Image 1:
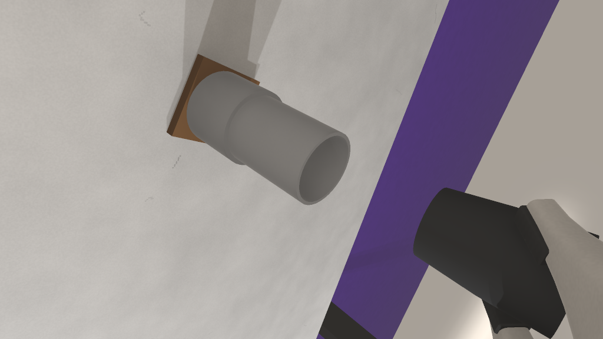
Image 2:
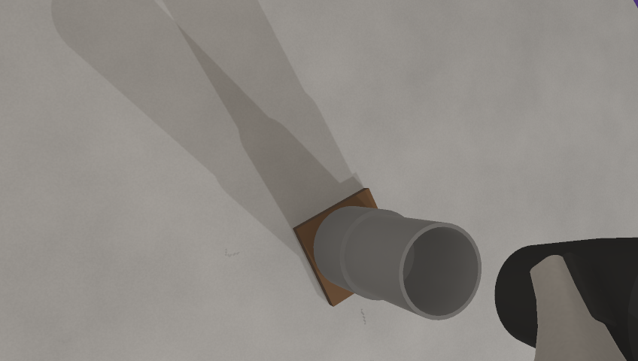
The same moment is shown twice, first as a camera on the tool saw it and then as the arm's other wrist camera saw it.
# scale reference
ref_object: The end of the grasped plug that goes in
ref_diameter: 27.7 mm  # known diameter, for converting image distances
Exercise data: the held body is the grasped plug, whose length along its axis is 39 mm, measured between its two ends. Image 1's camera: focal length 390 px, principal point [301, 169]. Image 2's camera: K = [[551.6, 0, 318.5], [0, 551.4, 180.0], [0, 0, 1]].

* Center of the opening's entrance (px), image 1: [324, 169]
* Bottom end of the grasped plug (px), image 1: [432, 222]
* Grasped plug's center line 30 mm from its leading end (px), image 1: [535, 269]
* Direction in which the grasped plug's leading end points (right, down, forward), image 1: [-0.75, -0.35, 0.56]
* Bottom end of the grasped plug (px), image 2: [536, 294]
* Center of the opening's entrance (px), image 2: [441, 271]
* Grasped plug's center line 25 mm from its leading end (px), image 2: [624, 309]
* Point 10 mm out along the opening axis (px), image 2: [461, 276]
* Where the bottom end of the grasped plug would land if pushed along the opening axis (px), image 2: [431, 266]
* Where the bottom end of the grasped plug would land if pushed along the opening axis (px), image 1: [325, 160]
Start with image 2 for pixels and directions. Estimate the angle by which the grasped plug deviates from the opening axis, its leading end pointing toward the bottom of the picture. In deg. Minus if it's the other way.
4
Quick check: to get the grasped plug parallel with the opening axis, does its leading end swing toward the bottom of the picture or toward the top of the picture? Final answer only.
Up
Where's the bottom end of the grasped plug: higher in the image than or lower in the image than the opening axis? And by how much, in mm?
Higher, 0.6 mm
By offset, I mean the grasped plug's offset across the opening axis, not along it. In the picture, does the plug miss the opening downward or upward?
It misses upward in the picture.
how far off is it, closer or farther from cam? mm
closer, 4.3 mm
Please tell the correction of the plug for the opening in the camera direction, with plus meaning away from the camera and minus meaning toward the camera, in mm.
+4.3 mm
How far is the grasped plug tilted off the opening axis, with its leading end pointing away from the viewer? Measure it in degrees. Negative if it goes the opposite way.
4
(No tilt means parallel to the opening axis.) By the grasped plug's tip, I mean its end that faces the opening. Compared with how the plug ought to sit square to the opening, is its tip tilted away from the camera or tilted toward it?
Away from the camera
